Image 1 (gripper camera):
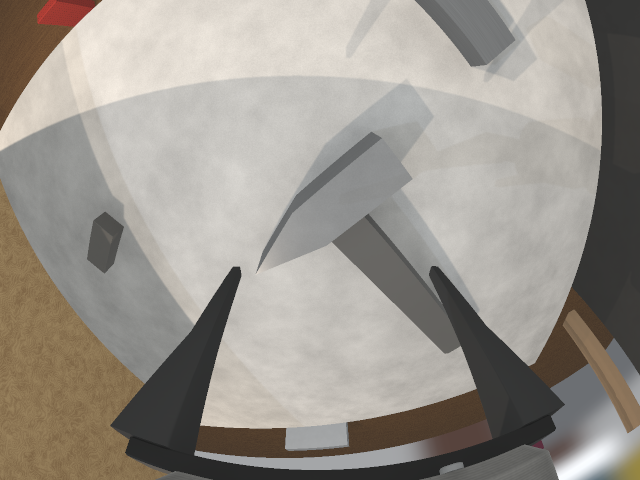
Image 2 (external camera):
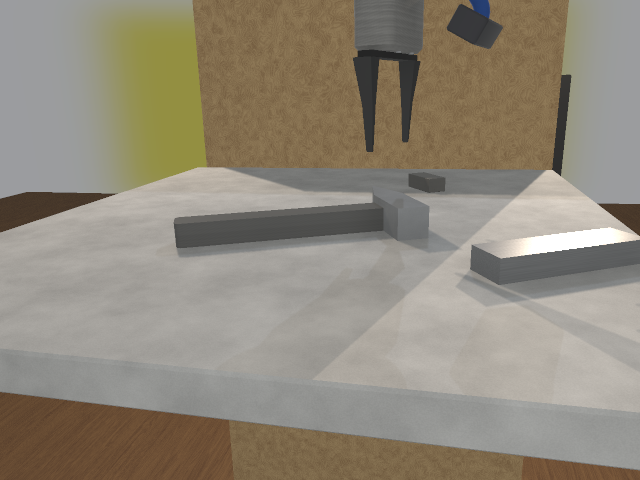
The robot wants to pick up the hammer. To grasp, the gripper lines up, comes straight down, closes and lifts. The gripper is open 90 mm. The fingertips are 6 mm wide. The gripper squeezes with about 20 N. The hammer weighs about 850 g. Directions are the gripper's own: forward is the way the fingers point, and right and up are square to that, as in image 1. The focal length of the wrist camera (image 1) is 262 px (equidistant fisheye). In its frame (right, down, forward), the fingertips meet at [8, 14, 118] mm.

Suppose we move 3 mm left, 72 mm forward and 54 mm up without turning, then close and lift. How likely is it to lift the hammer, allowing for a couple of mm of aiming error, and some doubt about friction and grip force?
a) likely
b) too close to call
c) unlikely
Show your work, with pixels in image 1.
Open fingertips: [257, 131] and [398, 134]
Their height above the table: 12 mm
Way in: clear.
The fingers overlap it by 20 mm from their tips.
They only catch its edge, so the first finger pushes it aside.
Answer: c

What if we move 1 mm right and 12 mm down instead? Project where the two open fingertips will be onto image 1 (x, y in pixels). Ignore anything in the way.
[246, 290] and [426, 289]

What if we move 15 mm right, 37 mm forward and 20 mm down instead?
[283, 262] and [423, 261]
